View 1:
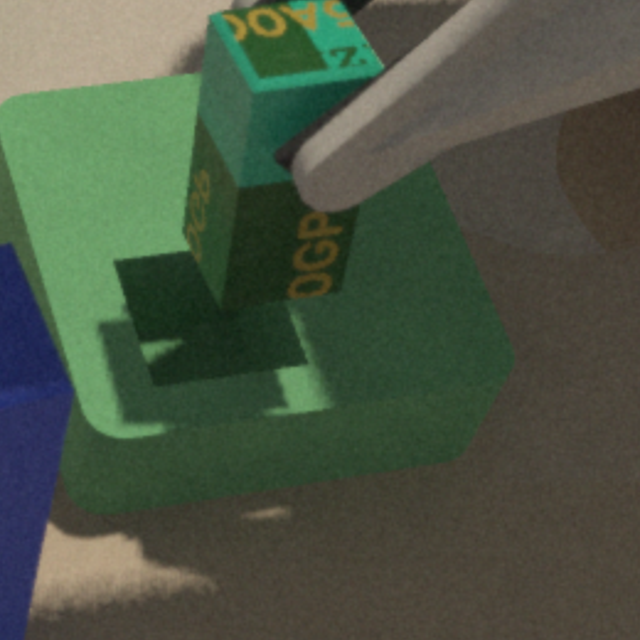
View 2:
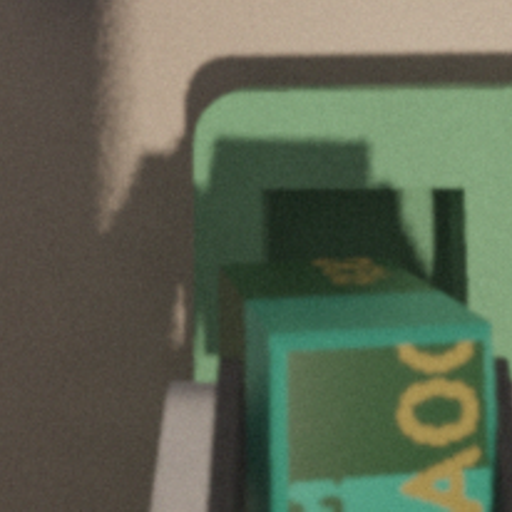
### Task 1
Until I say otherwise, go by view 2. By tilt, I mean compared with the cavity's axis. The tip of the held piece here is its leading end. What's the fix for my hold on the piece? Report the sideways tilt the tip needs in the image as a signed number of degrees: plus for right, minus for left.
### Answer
11.6°
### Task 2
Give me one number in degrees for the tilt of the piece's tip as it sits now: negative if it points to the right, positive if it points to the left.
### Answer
+11.6°
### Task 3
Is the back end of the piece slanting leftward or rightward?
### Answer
It slants rightward.
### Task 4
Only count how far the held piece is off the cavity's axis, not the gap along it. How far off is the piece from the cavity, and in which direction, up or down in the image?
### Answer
1.3 mm down
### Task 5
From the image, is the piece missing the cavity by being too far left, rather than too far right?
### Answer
Yes
